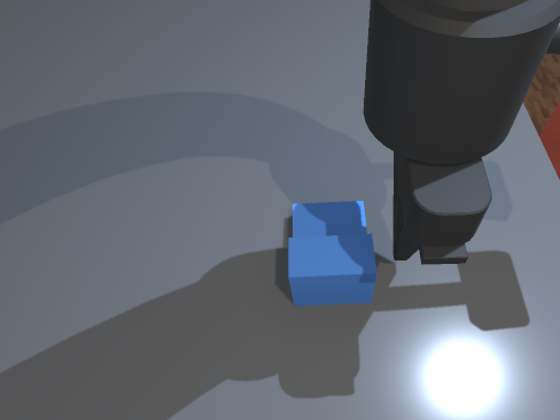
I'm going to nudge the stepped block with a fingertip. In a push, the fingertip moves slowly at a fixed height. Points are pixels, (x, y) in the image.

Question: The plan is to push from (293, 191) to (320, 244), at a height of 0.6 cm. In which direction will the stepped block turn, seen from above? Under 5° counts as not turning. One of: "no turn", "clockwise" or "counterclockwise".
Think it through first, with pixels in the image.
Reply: In the image, it goes mostly down.
The center of mass is at (330, 256). Projected to the push's height, it's at (331, 263).
The push's line passes through the center of mass.
Pushing down, through the center of mass, slides it with almost no turn.
Answer: no turn
